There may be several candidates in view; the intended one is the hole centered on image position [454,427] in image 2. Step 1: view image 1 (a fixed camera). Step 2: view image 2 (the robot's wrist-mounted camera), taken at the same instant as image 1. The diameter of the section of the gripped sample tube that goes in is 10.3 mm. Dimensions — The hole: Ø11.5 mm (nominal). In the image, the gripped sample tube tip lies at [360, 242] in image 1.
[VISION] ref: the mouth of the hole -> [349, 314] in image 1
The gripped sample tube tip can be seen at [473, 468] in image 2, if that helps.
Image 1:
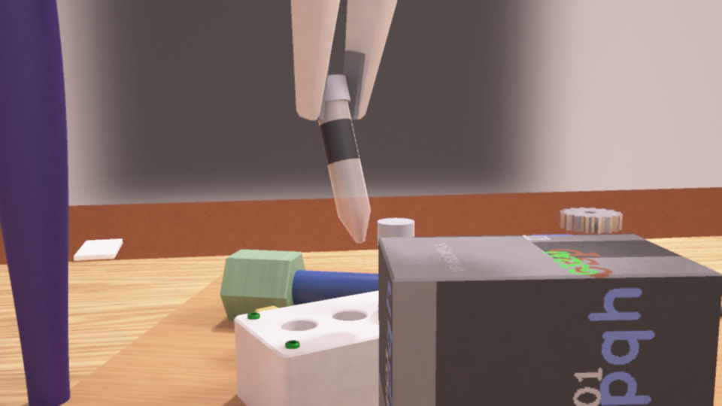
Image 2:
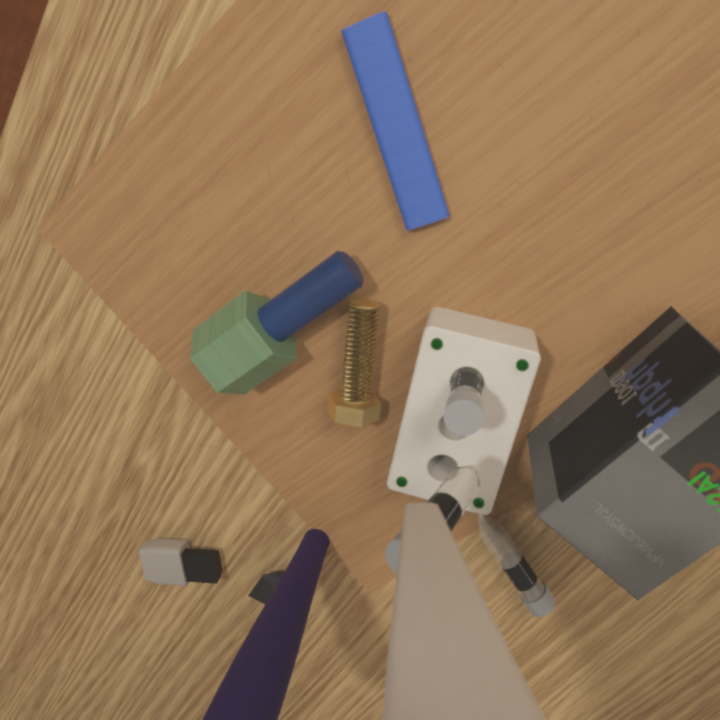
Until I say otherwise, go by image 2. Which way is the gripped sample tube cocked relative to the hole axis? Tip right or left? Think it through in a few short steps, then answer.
Tip at [473, 468]
20 mm back along its center line: [451, 498]
If it were straight, that would be at [472, 502]
The difference has a component of 20.4 px left
At about 3.41 px/mm, that's 20.4 / 3.41 = 6.0 mm
Its tail end leans asin(6.0 / 20) = 17° that way, so its tip points right
Answer: right
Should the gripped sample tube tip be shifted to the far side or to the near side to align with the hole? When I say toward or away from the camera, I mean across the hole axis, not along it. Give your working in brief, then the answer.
Image 2: tip at [473, 468], hole at [454, 427]
Image 1: tip at [360, 242], hole at [349, 314]
Let g be the gap along the axis, d the offset away from image 2's camera, and s the offset to the right in image 2
s ≈ 7.8 mm
In image 2 it looks 12.4 mm out along the axis: 0.44 g + 0.9 d - 0.03 s = 12.4
In image 1 it looks 22.2 mm out along the axis: 0.95 g - 0.2 d - 0.24 s = 22.2
Solving: g = 25.7 mm, d = 1.5 mm
Answer: near side
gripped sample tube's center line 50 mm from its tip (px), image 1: [327, 88]
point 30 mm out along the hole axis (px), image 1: [348, 224]
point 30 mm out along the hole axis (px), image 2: [449, 468]
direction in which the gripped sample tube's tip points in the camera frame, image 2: [0.48, -0.31, 0.82]
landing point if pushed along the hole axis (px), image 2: [475, 433]
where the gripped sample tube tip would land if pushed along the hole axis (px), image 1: [361, 321]
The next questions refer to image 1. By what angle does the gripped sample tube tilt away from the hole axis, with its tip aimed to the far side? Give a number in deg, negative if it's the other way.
-13
